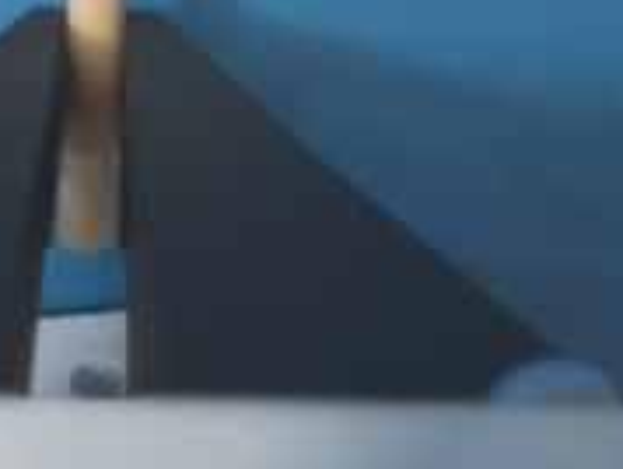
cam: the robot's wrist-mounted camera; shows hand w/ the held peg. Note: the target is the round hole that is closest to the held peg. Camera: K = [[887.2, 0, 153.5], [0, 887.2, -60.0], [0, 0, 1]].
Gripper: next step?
Tilt the held peg's tail end 7° left, pivoting on its tip. Then guide it straight in.

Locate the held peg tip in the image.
(86, 236)

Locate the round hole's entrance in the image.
(98, 378)

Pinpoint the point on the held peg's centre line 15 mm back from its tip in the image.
(92, 121)

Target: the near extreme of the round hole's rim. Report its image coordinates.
(100, 399)

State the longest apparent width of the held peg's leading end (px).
52 px

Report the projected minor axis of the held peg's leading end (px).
33 px

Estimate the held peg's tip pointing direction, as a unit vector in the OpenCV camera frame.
[-0.07, 0.95, 0.31]

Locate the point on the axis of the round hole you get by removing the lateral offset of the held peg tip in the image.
(86, 235)

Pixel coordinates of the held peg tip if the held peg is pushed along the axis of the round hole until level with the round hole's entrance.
(98, 378)
